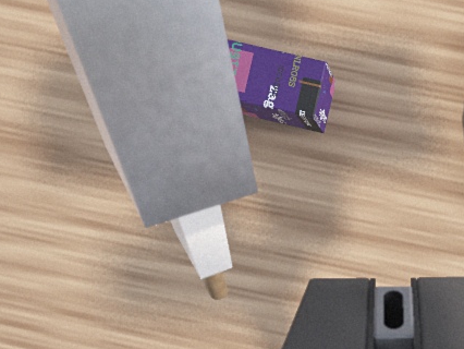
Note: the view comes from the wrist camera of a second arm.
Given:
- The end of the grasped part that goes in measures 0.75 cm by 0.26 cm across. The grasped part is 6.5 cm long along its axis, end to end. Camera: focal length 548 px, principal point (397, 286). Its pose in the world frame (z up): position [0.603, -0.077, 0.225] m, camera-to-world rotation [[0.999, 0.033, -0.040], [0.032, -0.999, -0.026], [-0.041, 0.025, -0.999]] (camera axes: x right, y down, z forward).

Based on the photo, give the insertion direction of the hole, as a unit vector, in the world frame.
[0.00, -0.75, -0.66]
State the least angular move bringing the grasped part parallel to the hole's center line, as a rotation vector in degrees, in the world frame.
[0, 0, 0]
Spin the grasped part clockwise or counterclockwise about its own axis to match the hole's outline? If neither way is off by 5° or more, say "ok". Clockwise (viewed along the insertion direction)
clockwise
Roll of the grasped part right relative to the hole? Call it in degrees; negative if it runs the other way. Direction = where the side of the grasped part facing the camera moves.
31
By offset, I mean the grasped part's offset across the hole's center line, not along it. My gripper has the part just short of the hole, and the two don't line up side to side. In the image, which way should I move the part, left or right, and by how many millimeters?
Right, 25 mm
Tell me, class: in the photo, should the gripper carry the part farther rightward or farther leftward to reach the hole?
It should carry it farther rightward.
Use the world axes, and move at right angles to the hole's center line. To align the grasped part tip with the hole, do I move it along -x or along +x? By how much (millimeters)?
+x, 27 mm
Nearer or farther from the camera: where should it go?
nearer
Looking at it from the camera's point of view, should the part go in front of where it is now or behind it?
front
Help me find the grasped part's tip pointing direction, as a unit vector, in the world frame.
[0.00, -0.75, -0.67]
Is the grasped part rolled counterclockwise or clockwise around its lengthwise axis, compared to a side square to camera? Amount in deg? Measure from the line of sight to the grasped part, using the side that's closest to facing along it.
counterclockwise, 8°
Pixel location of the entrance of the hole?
(393, 309)
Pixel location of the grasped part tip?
(213, 284)
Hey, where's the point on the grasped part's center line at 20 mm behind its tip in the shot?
(176, 164)
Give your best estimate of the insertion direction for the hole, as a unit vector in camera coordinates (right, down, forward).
[0.00, 0.73, 0.68]
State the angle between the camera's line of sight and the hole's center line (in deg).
45°
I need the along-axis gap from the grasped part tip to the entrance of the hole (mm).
2 mm
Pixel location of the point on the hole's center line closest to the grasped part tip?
(393, 298)
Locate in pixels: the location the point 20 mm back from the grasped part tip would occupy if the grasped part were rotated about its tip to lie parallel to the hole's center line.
(175, 164)
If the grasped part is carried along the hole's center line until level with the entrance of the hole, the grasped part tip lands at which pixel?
(217, 294)
